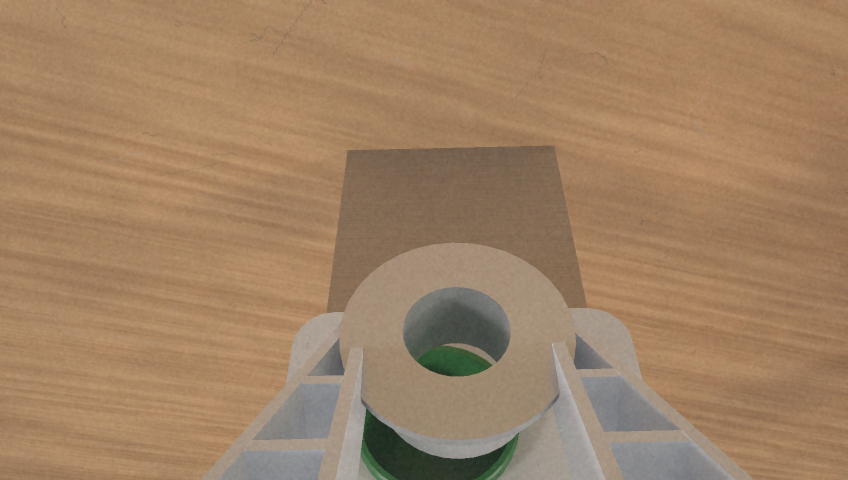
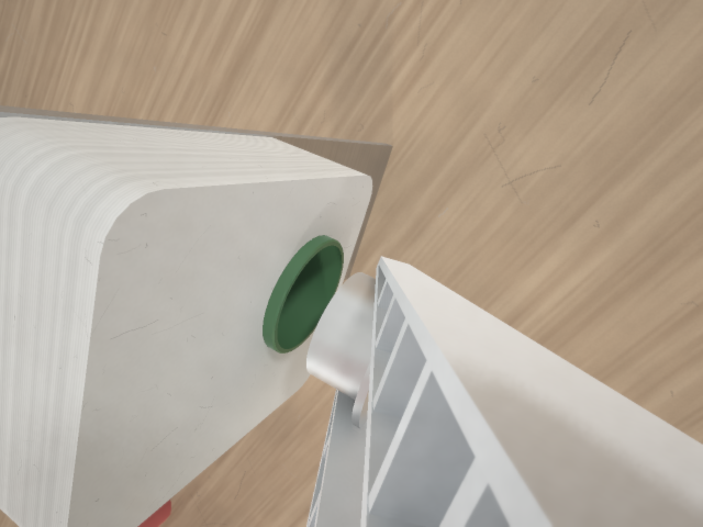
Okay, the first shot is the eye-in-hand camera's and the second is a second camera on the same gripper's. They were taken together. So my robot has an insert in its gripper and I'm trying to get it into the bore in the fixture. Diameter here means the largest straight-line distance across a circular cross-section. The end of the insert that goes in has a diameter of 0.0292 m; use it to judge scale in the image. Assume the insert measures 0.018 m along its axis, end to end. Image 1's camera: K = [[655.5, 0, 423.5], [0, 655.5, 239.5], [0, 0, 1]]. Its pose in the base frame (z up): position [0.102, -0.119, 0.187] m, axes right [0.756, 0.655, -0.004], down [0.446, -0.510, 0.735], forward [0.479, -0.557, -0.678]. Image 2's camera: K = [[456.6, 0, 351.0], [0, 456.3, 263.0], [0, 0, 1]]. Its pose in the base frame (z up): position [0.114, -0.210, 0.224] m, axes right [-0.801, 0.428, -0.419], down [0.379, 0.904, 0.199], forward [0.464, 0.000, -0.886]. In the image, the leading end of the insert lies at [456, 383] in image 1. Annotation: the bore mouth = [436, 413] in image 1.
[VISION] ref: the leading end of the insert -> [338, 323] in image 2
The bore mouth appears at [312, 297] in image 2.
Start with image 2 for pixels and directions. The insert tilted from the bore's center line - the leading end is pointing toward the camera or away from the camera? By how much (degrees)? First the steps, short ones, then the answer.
If it were straight, the insert would be seen about 73° from end-on
It's seen about 73° from end-on
Its back end leans 73 - 73 = 0°
Answer: 0 degrees
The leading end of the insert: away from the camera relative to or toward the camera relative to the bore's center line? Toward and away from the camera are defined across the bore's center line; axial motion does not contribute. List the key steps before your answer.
Image 2: leading end at [338, 323], bore at [312, 297]
Image 1: leading end at [456, 383], bore at [436, 413]
Let g be the gap along the axis, d the offset away from image 2's camera, and s the offset downward in image 2
s ≈ 2.7 mm
In image 2 it looks 9.1 mm out along the axis: 0.93 g + 0.36 d = 9.1
In image 1 it looks 5.3 mm out along the axis: 0.47 g + 0.77 d - 0.44 s = 5.3
Solving: g = 8.5 mm, d = 3.2 mm
Answer: Away
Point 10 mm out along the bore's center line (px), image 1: [435, 387]
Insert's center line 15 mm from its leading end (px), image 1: [456, 338]
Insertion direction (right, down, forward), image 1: [0.03, 0.68, 0.73]
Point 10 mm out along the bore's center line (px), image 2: [344, 314]
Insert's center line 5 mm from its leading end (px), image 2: [354, 331]
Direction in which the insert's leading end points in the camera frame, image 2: [-0.86, -0.41, 0.32]
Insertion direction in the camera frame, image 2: [-0.86, -0.41, 0.32]
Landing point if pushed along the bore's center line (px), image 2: [311, 308]
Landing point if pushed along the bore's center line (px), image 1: [456, 406]
